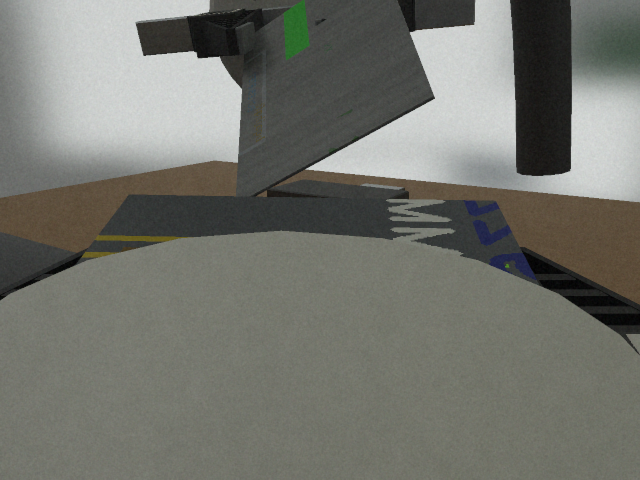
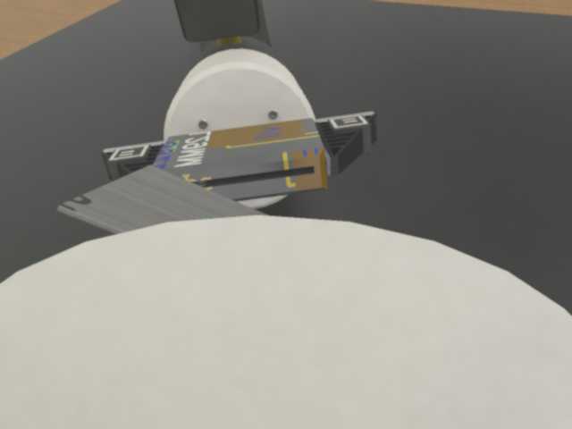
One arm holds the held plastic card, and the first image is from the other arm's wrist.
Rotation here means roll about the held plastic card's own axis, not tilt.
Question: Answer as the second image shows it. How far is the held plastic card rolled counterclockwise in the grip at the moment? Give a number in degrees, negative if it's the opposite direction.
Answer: -24.8
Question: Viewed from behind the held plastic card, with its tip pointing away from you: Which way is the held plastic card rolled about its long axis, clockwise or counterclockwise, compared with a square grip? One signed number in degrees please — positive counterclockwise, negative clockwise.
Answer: -24.8
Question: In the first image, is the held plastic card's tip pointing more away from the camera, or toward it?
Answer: toward
